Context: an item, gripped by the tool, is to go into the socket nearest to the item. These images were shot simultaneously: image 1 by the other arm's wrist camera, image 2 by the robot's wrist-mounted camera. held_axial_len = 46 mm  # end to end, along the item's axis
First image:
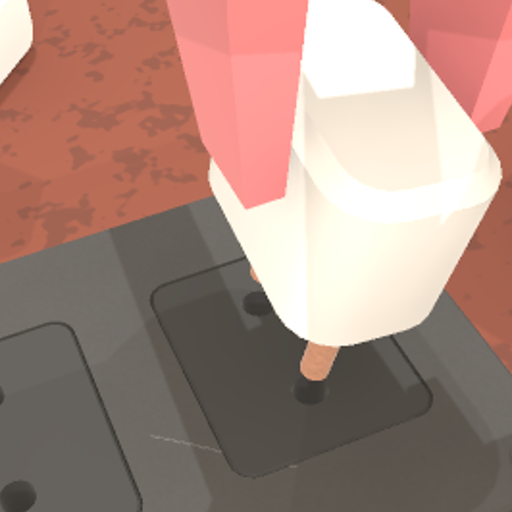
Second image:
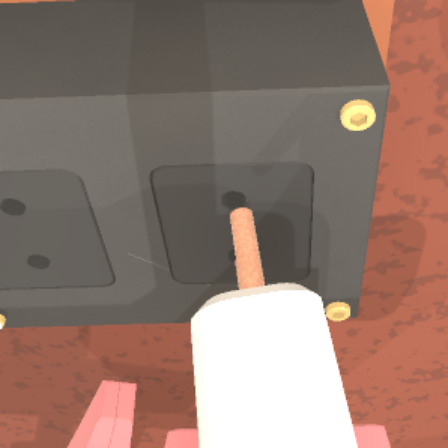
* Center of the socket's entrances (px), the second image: (236, 229)
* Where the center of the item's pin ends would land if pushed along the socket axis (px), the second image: (242, 224)
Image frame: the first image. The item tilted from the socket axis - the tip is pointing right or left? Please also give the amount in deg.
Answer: Left, 11°
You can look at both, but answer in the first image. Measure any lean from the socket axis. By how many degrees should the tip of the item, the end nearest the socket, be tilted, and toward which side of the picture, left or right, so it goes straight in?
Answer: 11° to the right
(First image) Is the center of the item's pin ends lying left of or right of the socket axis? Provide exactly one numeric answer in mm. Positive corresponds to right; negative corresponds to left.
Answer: 1
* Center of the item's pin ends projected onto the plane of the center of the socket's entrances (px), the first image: (287, 334)
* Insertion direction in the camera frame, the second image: [-0.01, -0.61, 0.79]
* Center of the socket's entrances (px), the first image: (283, 345)
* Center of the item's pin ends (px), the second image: (242, 236)
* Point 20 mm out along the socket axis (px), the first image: (284, 254)
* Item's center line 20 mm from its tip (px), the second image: (258, 334)
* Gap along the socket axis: 3 mm
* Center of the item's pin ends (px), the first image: (287, 321)
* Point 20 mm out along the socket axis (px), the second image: (234, 317)
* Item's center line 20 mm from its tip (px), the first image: (316, 234)
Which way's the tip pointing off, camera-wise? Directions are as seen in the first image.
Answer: Away from the camera.
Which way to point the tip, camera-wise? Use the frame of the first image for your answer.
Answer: Toward the camera.
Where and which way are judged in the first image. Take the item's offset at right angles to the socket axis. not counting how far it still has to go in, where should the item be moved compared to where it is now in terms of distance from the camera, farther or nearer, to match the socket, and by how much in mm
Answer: nearer, 2 mm
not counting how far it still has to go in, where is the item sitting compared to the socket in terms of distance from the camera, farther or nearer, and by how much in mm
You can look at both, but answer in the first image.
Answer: farther, 2 mm
